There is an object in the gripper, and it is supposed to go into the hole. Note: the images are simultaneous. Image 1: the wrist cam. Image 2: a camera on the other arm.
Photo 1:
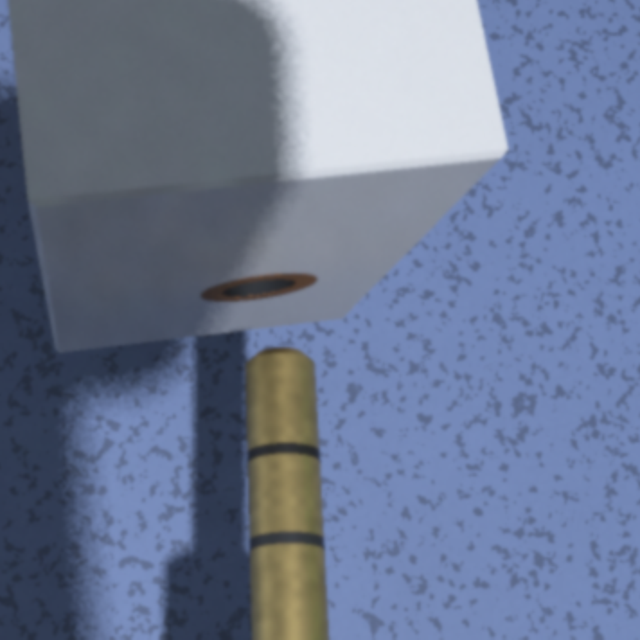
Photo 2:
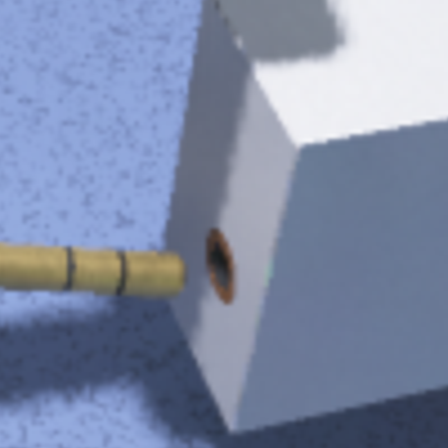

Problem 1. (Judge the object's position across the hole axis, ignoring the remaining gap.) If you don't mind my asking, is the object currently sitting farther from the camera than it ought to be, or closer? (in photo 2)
closer
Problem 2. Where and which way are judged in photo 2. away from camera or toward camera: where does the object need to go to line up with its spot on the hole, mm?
away from camera, 1.0 mm
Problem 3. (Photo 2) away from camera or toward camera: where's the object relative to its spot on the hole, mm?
toward camera, 1.0 mm
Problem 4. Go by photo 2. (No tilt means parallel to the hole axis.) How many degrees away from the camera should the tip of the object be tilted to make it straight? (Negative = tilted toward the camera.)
-3°
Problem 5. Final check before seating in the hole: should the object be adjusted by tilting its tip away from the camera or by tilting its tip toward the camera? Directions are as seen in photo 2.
It should be adjusted by tilting its tip 3° toward the camera.
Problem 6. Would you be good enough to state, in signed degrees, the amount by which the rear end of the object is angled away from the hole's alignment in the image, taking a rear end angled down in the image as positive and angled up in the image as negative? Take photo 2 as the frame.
-13°
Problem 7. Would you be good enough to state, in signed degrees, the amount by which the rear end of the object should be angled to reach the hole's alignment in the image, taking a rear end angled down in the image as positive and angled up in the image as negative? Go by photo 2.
+13°
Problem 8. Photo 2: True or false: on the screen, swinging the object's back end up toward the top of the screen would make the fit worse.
True
